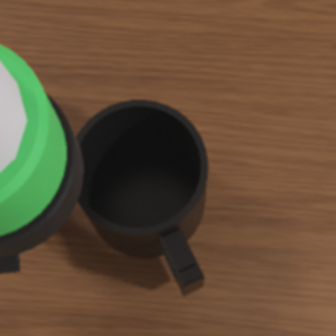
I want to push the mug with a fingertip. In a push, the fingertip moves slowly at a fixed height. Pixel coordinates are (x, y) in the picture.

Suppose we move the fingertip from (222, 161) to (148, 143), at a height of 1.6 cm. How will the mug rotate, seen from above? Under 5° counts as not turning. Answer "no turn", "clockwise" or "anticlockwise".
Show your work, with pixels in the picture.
In the picture, it goes mostly left.
The center of mass is at (148, 196). Projected to the push's height, it's at (150, 203).
The push's line passes above the center of mass.
Pushing left, above the center of mass, turns it counterclockwise.
Answer: anticlockwise
